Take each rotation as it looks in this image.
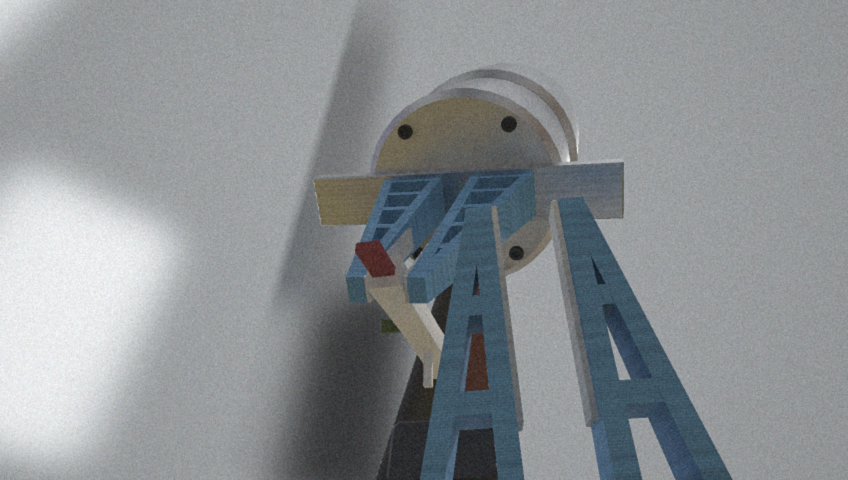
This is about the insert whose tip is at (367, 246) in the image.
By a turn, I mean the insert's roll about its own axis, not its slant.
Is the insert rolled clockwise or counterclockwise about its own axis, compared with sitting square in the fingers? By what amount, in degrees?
counterclockwise, 7°
